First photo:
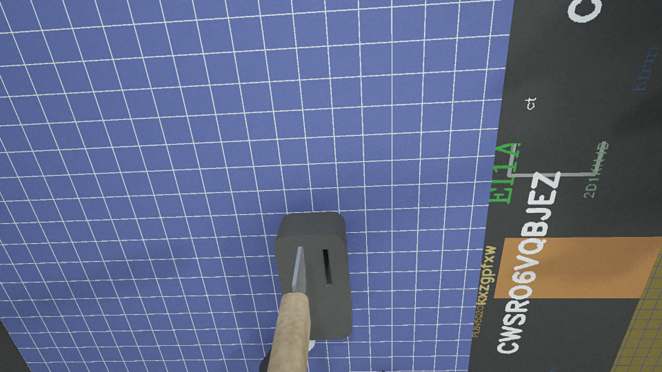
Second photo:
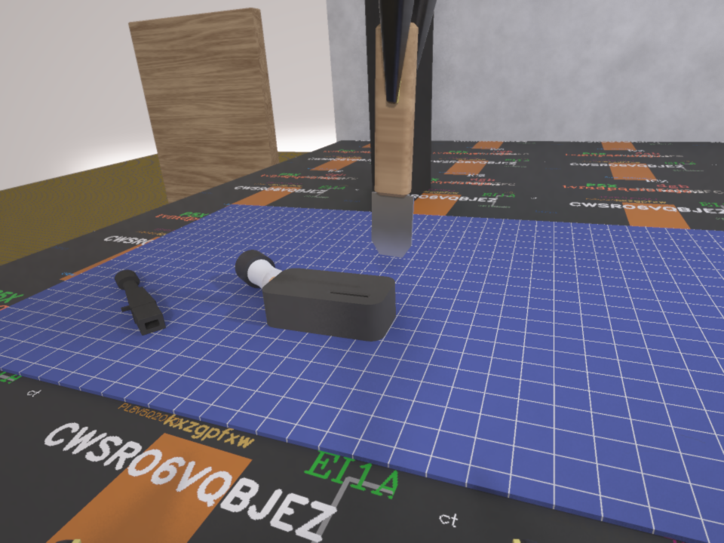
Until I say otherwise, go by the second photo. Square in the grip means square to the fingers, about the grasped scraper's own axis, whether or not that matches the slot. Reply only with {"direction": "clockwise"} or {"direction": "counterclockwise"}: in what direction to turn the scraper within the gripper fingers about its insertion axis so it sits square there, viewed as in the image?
{"direction": "clockwise"}
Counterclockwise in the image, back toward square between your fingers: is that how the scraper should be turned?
No
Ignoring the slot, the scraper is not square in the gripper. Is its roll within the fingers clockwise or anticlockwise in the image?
Anticlockwise
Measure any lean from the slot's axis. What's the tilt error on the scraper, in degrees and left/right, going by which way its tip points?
3° left
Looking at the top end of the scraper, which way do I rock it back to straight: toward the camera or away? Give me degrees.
Away from the camera, 3°
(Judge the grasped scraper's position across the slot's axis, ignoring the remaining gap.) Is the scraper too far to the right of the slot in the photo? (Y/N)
Y
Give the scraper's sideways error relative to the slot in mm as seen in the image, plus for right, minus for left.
+25.6 mm
